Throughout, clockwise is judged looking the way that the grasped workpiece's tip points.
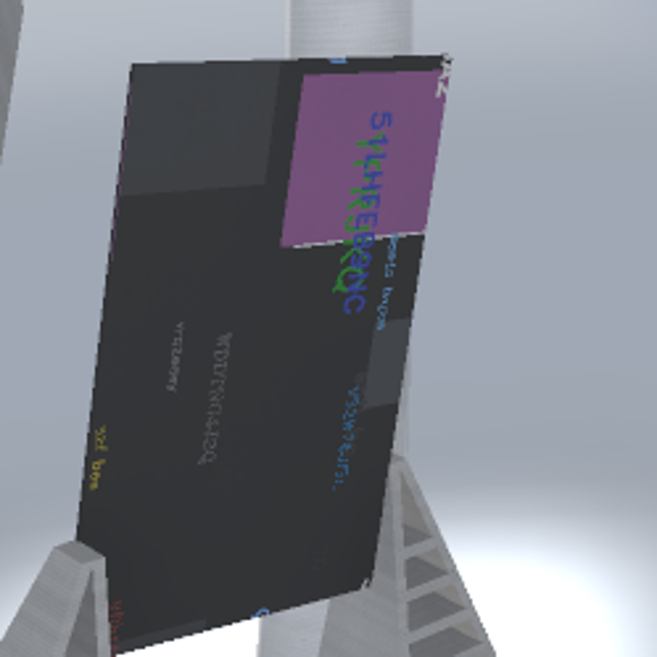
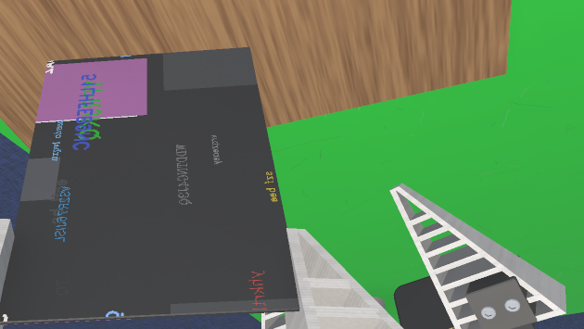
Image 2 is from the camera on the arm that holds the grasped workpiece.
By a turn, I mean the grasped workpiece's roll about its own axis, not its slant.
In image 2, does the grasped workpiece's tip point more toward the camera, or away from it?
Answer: Away
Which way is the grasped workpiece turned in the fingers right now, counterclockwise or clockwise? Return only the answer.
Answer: Counterclockwise
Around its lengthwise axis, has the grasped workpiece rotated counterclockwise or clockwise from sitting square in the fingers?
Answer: Counterclockwise
